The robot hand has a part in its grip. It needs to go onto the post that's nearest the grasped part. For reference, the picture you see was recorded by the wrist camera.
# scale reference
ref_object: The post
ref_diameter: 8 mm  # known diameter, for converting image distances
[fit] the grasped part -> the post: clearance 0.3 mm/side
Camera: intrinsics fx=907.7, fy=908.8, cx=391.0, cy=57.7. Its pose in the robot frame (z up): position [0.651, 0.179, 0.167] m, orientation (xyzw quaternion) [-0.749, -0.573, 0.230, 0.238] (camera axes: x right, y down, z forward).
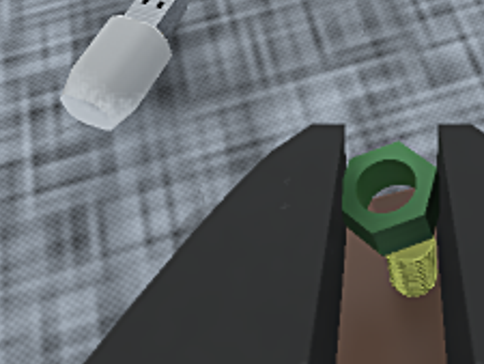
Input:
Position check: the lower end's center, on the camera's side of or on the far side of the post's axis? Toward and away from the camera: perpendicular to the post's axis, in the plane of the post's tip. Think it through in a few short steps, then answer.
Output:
Lower end at x=396, y=210, post at x=409, y=237
Gap along the axis ≈ 12.5 mm
Pushed straight on, it lands at x=401, y=250
Its miss has a component of 12.1 px towards the camera
Scale that way ≈ 5.91 px/mm
Offset = 12.1 / 5.91 = 2.0 mm
So: Camera's side

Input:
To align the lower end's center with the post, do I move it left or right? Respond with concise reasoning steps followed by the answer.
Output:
Lower end at x=396, y=210, post at x=409, y=237
Gap along the axis ≈ 12.5 mm
Pushed straight on, it lands at x=401, y=250
Its miss has a component of 8.9 px left
Scale that way ≈ 6.49 px/mm
Offset = 8.9 / 6.49 = 1.4 mm
So: Right

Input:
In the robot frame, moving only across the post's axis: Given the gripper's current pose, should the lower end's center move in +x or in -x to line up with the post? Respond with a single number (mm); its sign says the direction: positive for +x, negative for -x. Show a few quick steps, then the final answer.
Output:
Move right ≈ 1.4 mm, along [0.13, 0.99, 0.00]
Move away from the camera ≈ 2.0 mm, along [-0.99, 0.13, 0.00]
x: 1.4 × 0.13 + 2.0 × -0.99 = -1.8 mm
So: -1.8

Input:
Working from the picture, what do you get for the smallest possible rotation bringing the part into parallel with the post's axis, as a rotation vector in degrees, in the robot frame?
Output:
[-8, 4, 0]

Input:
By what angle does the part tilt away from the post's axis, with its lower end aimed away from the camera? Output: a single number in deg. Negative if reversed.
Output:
-3

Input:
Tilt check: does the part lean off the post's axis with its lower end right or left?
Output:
Right

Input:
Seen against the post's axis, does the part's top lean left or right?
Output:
Left

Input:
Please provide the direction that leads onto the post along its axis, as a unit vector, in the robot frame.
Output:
[0.00, 0.00, -1.00]
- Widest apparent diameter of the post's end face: 49 px
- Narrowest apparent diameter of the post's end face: 45 px
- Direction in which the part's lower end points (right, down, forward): [0.22, 0.63, 0.74]
